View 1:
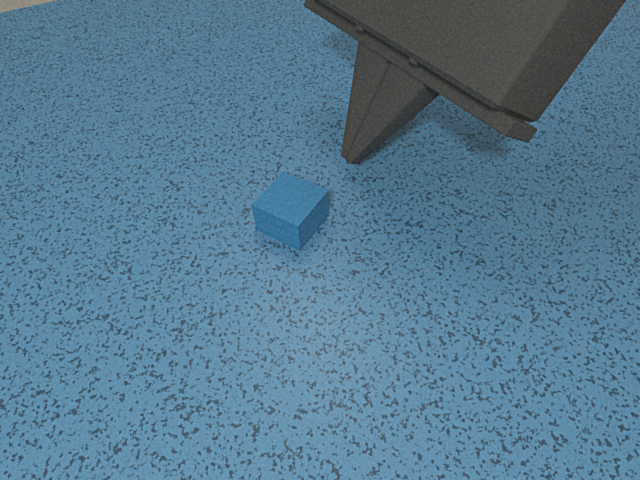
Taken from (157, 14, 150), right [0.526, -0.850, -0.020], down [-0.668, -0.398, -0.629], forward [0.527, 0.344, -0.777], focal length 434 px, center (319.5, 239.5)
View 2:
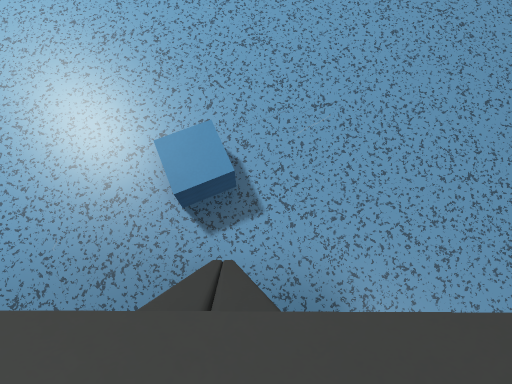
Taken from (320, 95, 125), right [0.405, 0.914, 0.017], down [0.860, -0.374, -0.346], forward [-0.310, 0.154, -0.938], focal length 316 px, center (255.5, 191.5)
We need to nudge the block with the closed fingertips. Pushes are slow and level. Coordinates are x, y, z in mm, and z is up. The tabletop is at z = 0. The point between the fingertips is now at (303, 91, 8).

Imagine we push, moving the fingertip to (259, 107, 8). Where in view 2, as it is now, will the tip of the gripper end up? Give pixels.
(217, 153)

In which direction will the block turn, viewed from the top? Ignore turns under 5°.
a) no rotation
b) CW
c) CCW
c
